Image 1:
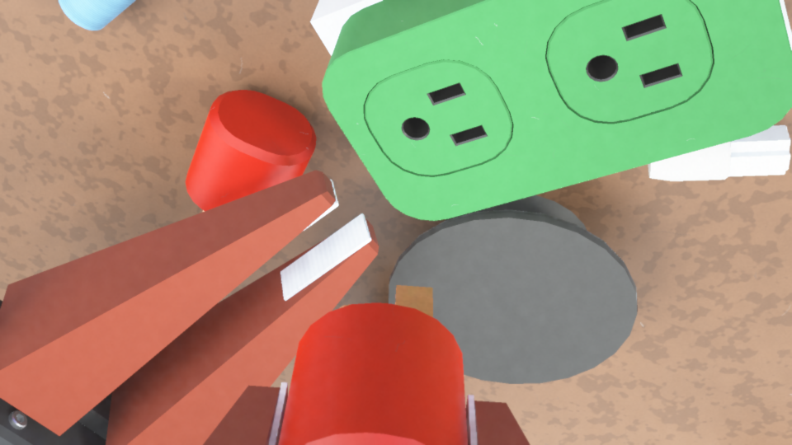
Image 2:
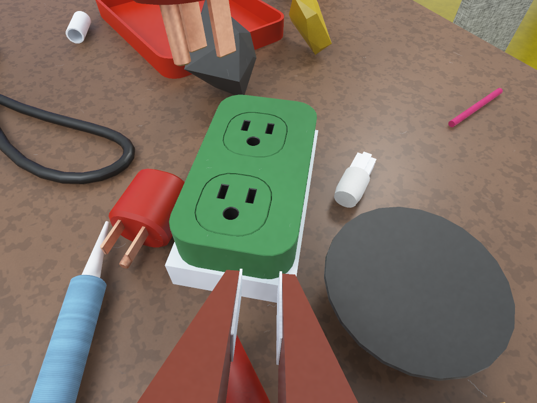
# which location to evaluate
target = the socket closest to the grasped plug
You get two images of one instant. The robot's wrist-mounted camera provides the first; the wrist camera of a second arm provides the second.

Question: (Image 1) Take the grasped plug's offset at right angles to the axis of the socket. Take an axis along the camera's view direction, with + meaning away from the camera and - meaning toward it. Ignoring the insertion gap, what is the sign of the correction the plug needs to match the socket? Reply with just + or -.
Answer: +
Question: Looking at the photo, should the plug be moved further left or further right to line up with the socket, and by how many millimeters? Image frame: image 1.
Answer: Further right, 4 mm
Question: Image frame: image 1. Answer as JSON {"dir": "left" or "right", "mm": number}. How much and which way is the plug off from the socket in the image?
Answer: {"dir": "left", "mm": 4}
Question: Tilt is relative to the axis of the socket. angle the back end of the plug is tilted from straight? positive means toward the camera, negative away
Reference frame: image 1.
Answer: +14°
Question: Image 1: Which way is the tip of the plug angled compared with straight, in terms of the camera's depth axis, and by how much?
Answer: Away from the camera, 14°
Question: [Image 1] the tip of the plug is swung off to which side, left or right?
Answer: left
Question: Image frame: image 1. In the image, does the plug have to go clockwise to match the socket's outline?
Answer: No.
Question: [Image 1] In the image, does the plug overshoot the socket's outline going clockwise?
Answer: Yes.
